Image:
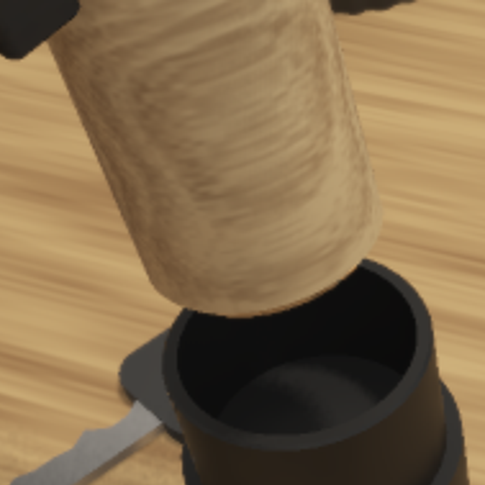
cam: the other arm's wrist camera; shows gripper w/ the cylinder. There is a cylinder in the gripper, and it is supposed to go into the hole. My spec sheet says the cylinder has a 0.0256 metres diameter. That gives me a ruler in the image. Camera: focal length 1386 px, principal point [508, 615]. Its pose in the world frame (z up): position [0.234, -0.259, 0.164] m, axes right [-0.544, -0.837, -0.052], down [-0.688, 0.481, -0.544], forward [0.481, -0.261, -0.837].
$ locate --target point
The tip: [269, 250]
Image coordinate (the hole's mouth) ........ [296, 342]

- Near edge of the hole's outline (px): [319, 430]
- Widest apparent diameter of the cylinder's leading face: 204 px
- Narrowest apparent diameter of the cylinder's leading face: 116 px
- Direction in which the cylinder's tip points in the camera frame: [0.15, 0.62, 0.77]
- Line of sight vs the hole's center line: 46°
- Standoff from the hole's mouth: 13 mm
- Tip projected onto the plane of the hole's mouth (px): [291, 337]
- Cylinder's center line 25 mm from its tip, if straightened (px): [215, 40]
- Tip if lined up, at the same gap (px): [275, 256]
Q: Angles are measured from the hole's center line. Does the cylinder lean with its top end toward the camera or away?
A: away
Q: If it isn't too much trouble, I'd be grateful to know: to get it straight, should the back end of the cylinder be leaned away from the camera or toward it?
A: Toward
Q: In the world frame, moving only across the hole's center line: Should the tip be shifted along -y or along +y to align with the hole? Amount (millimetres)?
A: 0 mm
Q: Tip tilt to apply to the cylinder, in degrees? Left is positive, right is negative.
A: +4°
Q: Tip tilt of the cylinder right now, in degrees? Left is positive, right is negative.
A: -4°
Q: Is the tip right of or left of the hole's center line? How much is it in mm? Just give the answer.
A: 0 mm
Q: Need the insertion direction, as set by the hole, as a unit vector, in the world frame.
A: [0.00, 0.00, -1.00]
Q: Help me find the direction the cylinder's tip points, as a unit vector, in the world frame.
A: [-0.14, -0.03, -0.99]
